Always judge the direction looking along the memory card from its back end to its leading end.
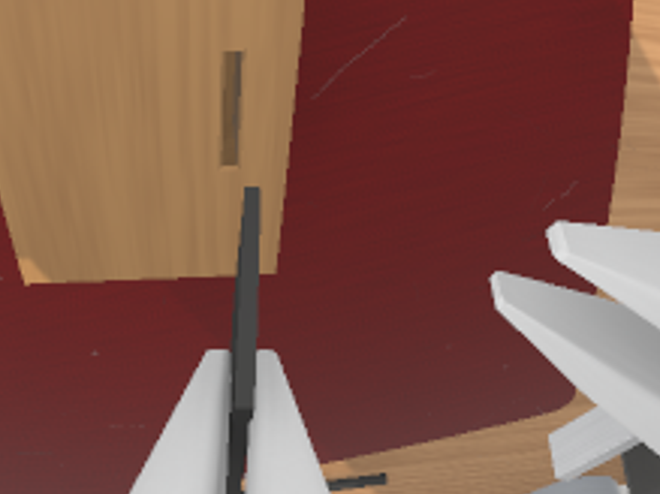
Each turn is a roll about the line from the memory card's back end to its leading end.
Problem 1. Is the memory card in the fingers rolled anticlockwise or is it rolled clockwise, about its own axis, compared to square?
clockwise
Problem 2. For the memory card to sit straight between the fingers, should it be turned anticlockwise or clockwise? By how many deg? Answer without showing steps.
anticlockwise, 5.9°
